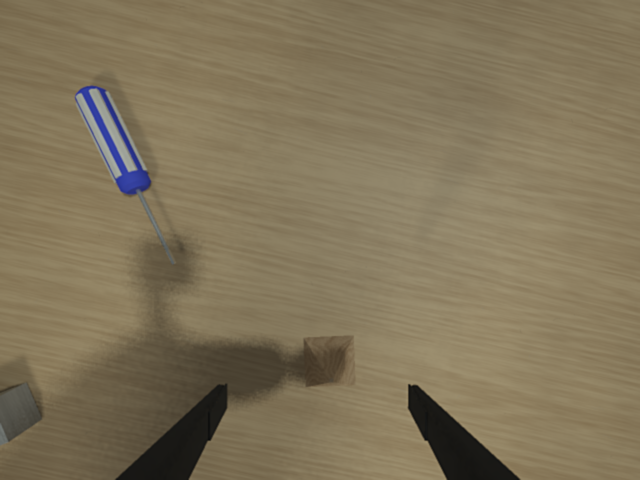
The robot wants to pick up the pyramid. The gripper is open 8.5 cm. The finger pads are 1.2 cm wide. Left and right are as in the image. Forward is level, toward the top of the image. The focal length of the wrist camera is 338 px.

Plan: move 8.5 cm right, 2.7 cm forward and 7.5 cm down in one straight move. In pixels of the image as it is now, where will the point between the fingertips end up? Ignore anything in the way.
[439, 303]

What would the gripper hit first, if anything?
Nothing

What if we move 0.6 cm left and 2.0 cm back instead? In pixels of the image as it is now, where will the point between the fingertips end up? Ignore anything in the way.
[306, 438]

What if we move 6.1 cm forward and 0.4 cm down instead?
[317, 266]

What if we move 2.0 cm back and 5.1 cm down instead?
[317, 388]

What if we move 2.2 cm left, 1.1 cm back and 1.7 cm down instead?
[275, 400]

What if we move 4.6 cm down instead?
[317, 359]

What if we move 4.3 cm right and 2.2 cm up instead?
[424, 421]

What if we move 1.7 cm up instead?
[318, 415]
